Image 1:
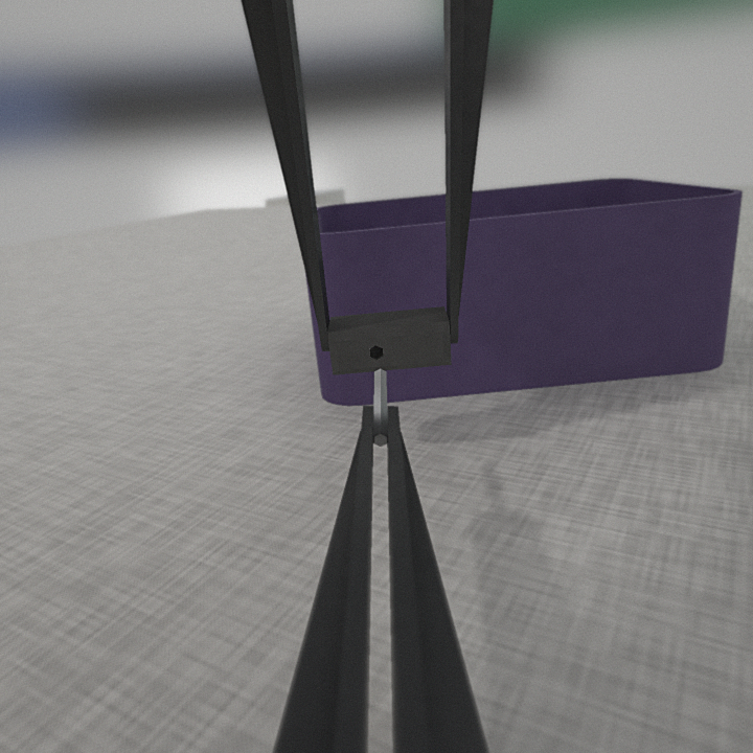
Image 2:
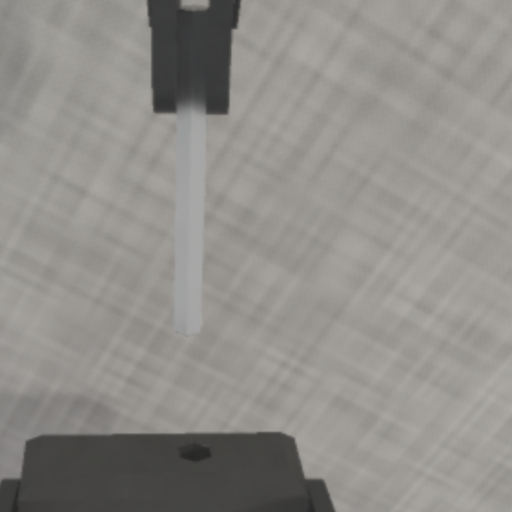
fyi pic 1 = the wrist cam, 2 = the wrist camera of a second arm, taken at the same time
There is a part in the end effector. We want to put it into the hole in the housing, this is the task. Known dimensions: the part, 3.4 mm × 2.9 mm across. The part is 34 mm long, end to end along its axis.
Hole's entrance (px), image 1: (376, 352)
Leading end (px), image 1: (380, 374)
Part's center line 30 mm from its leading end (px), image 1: (380, 431)
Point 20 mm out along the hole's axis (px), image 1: (375, 382)
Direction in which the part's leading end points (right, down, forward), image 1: [0.01, -0.39, 0.92]
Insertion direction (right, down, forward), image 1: [0.01, -0.39, 0.92]
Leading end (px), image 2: (187, 330)
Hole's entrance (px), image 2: (194, 451)
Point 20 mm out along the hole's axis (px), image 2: (198, 297)
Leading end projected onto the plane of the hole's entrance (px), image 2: (184, 453)
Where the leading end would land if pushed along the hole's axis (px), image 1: (380, 351)
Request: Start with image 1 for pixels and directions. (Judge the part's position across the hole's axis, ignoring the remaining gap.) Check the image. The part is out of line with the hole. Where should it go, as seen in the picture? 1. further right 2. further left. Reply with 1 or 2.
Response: 2
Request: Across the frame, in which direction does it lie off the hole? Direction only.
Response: right
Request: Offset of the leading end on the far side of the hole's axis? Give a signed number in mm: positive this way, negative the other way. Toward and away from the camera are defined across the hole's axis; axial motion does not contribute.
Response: -0.4
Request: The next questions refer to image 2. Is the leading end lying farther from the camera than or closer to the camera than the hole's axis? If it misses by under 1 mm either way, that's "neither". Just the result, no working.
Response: neither
